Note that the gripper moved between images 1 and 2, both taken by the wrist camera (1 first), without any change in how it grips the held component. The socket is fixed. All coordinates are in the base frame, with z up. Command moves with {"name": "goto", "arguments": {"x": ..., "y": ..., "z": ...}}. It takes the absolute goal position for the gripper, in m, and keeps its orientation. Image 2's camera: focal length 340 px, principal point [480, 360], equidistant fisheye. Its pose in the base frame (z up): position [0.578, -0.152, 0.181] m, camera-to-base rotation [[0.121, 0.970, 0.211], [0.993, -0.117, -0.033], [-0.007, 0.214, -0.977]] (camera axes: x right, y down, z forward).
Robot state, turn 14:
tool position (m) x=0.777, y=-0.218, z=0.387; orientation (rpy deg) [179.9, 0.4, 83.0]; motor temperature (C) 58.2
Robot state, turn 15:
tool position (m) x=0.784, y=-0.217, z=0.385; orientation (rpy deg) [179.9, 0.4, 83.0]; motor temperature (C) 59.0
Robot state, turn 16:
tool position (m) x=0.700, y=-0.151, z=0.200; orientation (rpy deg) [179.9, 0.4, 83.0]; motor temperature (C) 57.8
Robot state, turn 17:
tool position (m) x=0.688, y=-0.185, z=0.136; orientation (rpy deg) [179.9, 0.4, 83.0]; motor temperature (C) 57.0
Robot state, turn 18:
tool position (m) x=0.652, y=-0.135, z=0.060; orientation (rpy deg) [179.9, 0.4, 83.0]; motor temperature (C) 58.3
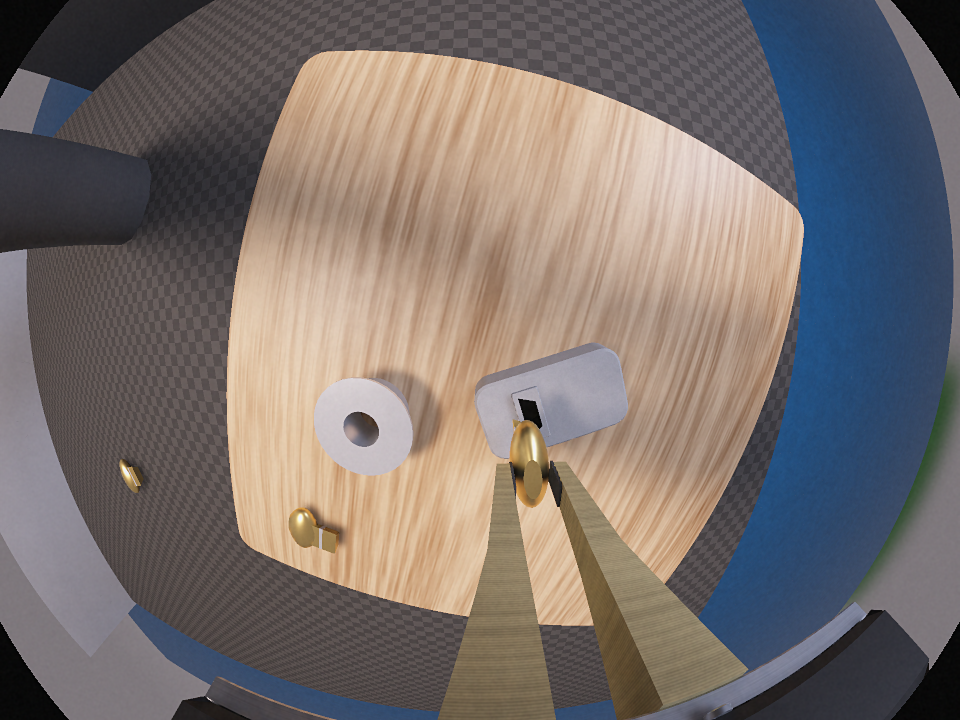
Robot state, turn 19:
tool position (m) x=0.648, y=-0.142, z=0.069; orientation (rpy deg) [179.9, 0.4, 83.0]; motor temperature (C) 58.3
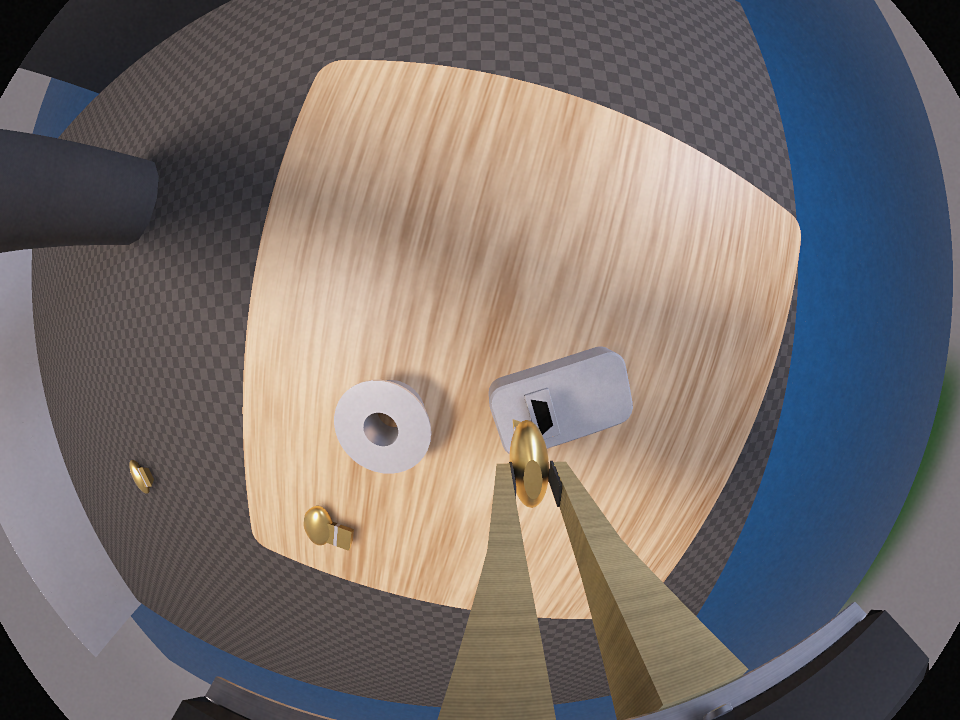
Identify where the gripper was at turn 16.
x=0.700, y=-0.151, z=0.200

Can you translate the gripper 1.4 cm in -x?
{"name": "goto", "arguments": {"x": 0.634, "y": -0.142, "z": 0.069}}

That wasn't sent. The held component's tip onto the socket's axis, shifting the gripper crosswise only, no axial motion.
{"name": "goto", "arguments": {"x": 0.647, "y": -0.129, "z": 0.069}}
